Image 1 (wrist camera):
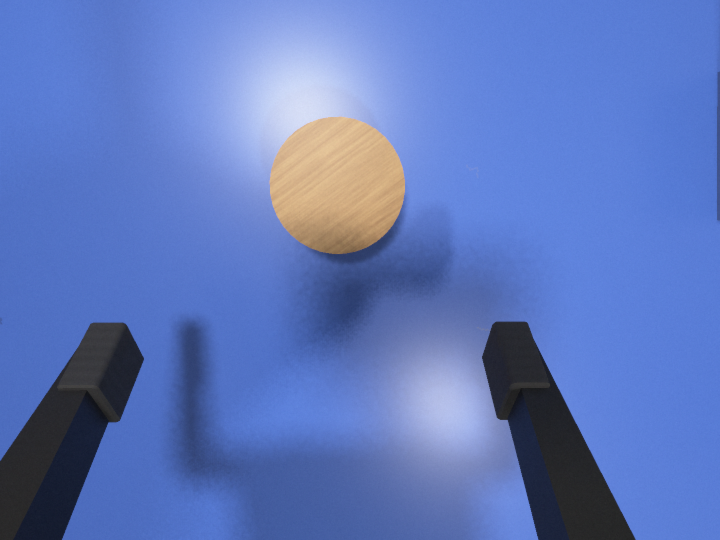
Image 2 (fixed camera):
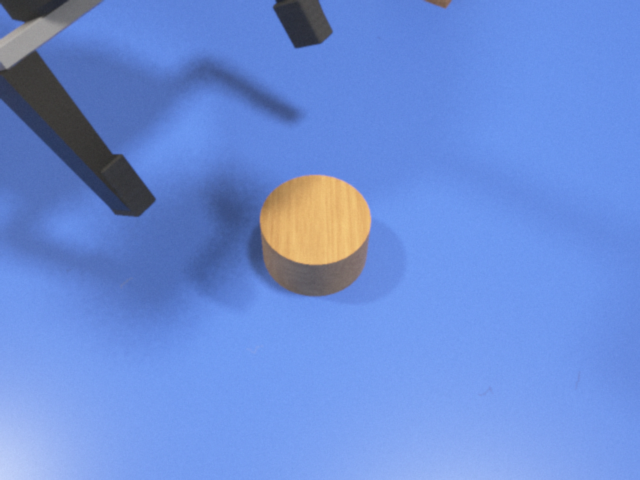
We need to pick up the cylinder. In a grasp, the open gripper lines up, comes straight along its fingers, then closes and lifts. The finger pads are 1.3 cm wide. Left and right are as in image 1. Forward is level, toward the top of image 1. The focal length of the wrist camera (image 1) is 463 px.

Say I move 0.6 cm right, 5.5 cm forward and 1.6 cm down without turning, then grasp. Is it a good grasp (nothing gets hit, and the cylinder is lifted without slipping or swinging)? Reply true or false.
false
